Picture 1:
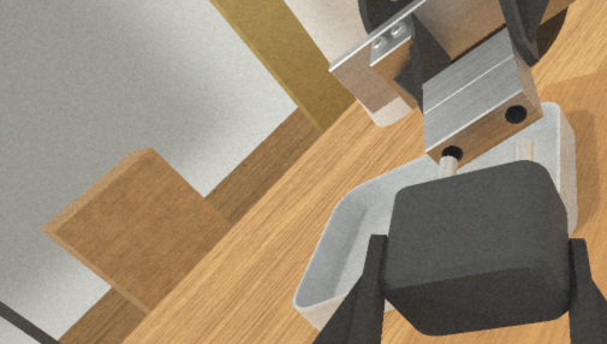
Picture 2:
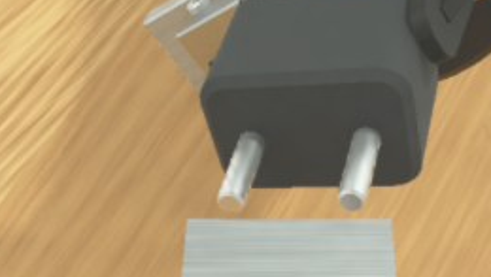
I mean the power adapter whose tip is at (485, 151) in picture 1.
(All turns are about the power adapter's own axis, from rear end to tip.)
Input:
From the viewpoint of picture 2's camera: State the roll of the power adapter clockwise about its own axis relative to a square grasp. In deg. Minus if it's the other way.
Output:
23
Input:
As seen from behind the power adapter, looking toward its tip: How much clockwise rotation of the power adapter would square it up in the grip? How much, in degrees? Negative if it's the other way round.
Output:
23
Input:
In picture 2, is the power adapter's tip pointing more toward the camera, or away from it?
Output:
toward
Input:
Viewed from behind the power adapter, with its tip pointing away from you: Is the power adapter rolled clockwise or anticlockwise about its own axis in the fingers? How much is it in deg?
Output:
anticlockwise, 23 deg
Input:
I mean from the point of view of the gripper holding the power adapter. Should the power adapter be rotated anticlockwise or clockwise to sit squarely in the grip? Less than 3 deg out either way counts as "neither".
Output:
clockwise
